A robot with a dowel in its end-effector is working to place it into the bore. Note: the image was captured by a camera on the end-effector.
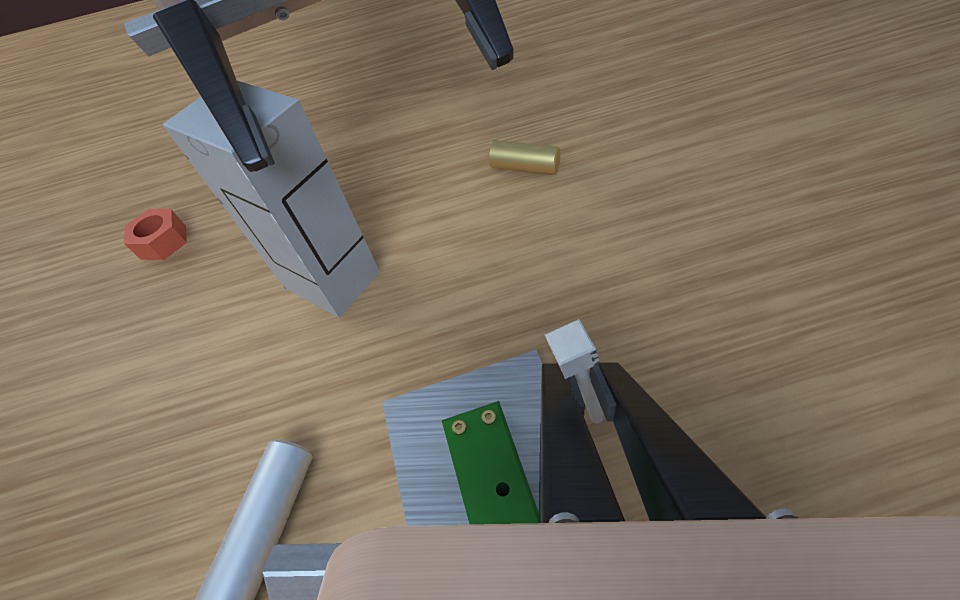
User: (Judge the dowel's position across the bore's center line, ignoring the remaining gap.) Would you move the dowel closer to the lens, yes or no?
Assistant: Yes
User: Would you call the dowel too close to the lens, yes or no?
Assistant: No
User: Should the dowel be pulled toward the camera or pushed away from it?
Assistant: pulled
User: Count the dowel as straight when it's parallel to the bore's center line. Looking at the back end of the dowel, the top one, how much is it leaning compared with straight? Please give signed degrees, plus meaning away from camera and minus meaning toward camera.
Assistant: -2°
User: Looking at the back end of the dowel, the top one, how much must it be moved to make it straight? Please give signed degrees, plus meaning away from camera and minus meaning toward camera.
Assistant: +2°
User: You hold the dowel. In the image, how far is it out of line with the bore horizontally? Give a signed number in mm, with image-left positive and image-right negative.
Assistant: -31.6 mm
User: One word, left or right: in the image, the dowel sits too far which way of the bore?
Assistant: right
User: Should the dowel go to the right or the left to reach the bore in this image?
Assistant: The left
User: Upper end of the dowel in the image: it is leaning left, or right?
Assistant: left
